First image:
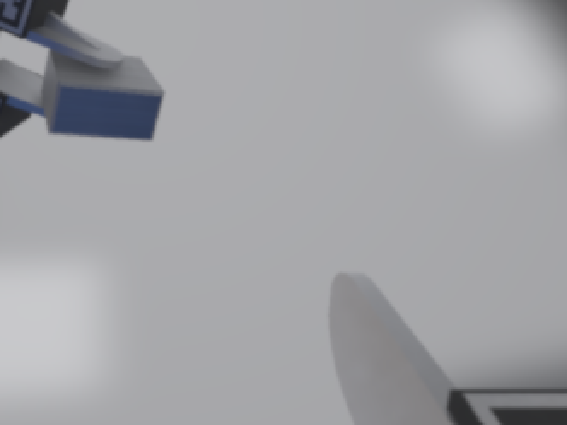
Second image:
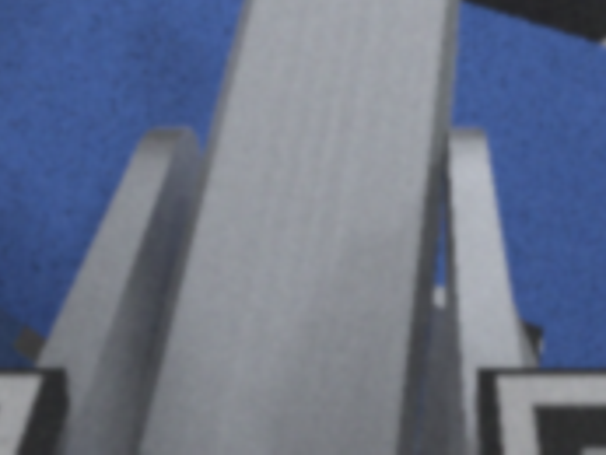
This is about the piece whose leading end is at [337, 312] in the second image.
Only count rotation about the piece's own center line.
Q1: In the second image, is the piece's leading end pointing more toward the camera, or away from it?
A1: away

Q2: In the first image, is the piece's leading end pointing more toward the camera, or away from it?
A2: toward

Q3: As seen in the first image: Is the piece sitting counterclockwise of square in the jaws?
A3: yes

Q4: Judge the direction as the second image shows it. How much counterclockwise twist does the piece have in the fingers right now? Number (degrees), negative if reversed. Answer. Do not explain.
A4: -7
